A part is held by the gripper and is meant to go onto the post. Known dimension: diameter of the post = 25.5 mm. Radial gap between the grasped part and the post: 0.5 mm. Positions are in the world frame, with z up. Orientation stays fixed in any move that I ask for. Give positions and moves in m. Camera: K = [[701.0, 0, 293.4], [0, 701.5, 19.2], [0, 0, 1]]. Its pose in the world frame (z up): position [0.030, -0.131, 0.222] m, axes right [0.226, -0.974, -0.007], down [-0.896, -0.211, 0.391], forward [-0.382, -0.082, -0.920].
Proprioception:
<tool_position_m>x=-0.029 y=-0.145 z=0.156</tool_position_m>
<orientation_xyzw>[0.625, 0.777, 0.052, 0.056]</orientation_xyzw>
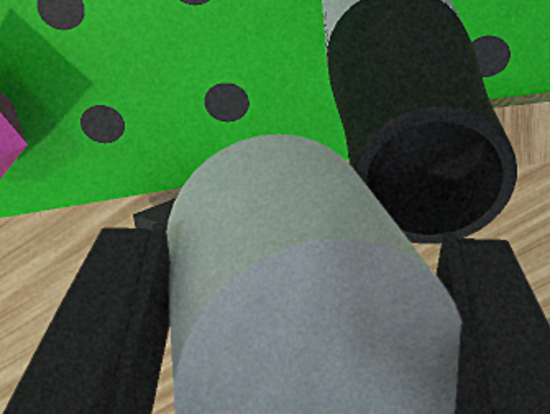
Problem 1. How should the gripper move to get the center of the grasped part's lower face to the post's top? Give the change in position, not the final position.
x=0.007 y=-0.024 z=-0.010
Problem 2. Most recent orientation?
[0.625, 0.777, 0.052, 0.056]
